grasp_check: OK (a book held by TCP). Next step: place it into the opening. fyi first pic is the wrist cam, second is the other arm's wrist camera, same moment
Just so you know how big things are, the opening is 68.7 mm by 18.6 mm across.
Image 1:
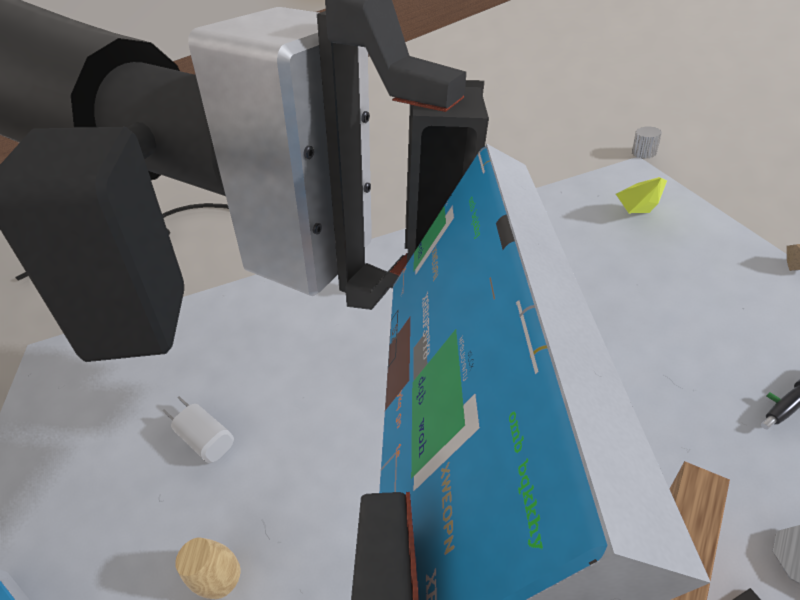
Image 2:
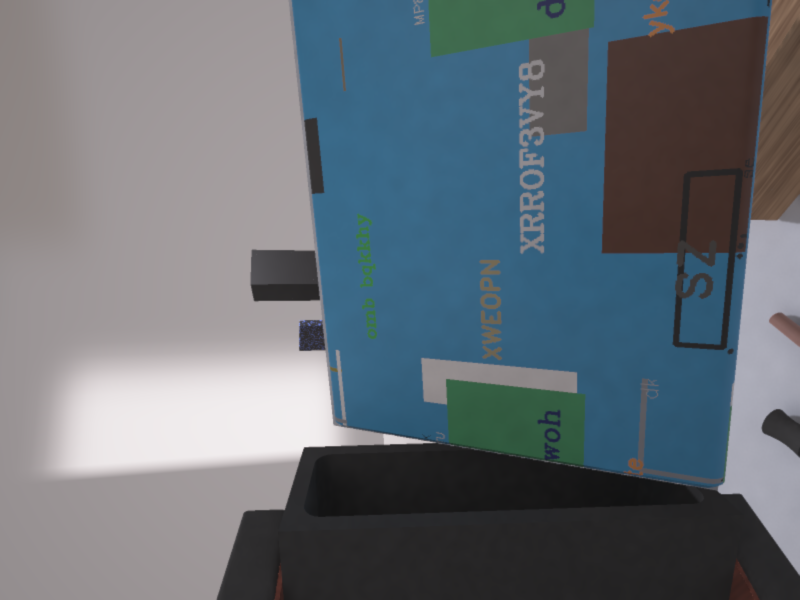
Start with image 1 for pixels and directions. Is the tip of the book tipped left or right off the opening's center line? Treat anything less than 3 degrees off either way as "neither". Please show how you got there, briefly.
Tip at (452, 232)
50 mm back along its center line: (463, 322)
If it were straight, that would be at (460, 328)
The difference has a component of 2.6 px right
At about 3.49 px/mm, that's 2.6 / 3.49 = 0.7 mm
Its rear end leans asin(0.7 / 50) = 1° that way, so its tip points left
Answer: neither
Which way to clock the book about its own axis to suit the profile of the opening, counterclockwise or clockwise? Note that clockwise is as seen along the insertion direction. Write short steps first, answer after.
Across its tip, its midline runs from (434, 224) to (470, 241)
Matched to the opening, that would run from (432, 231) to (473, 233)
So it's rolled about 26° clockwise
Answer: Counterclockwise
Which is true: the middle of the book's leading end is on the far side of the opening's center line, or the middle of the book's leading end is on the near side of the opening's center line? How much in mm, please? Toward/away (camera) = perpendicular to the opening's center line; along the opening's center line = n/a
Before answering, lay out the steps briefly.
Image 1: tip at (452, 232), opening at (441, 216)
Image 2: tip at (506, 431), opening at (496, 476)
Let g be the gap along the axis, d the offset away from image 1's camera, and s the offset to the right in image 1
s ≈ 3.8 mm
In image 1 it looks 6.2 mm out along the axis: 0.53 g + 0.85 d - 0.02 s = 6.2
In image 2 it looks 8.2 mm out along the axis: 0.83 g + 0.21 d + 0.51 s = 8.2
Solving: g = 6.7 mm, d = 3.2 mm
Answer: 3.2 mm to the far side
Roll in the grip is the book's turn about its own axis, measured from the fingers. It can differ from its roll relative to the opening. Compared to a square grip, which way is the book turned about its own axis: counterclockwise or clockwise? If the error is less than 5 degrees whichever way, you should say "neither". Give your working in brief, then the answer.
Across its tip, its midline runs from (434, 224) to (470, 241)
Square in the fingers, that would run from (432, 232) to (473, 233)
So it's rolled about 26° clockwise
Answer: Clockwise
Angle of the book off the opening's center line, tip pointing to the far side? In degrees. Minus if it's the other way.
3
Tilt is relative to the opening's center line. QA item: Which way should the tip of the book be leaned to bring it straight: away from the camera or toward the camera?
The tip should be leaned 3° toward the camera.
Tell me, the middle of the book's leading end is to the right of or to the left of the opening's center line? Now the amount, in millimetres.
3.8 mm right
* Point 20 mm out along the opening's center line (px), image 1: (443, 247)
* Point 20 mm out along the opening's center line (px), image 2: (500, 375)
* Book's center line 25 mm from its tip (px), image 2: (504, 304)
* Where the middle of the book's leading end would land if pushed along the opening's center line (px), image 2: (505, 463)
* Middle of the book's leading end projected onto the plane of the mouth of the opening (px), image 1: (452, 222)
